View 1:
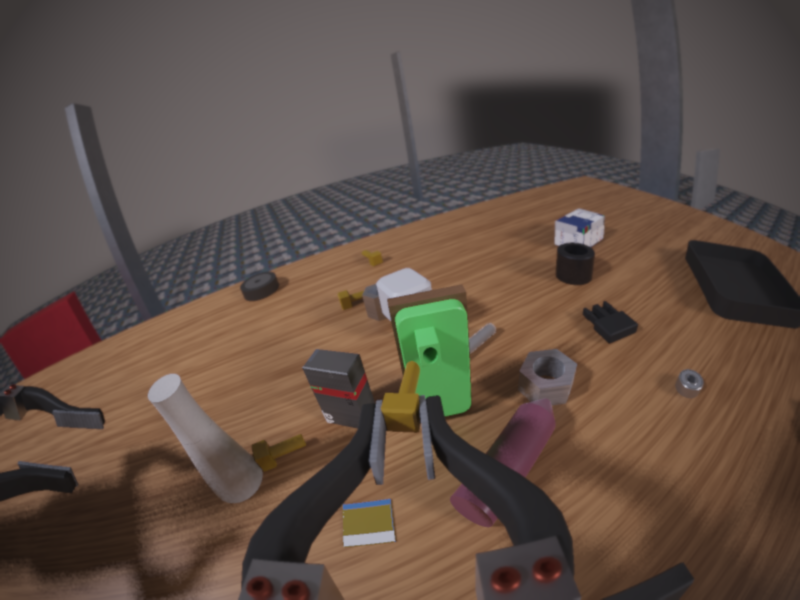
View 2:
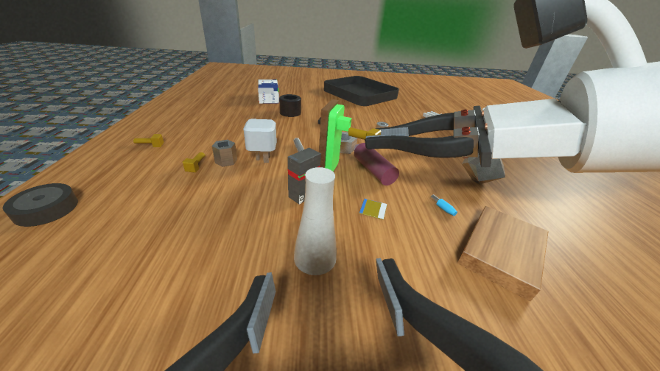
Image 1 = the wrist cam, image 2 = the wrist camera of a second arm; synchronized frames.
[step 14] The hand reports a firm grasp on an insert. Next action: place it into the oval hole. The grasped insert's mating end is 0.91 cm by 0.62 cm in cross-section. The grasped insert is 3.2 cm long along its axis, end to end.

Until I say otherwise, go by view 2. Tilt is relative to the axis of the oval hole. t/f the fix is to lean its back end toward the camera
false
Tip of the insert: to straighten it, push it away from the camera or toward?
Toward
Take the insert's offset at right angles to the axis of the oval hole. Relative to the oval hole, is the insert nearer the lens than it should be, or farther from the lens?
Nearer
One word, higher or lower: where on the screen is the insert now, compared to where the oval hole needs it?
lower
